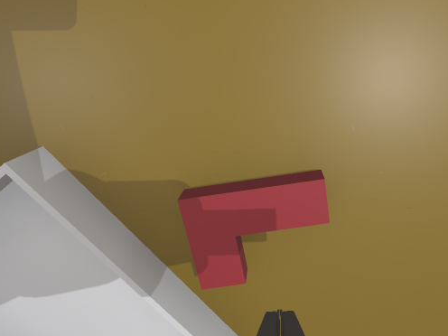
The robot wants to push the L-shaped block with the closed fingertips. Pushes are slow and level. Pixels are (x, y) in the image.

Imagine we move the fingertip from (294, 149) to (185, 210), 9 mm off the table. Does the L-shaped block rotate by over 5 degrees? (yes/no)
yes
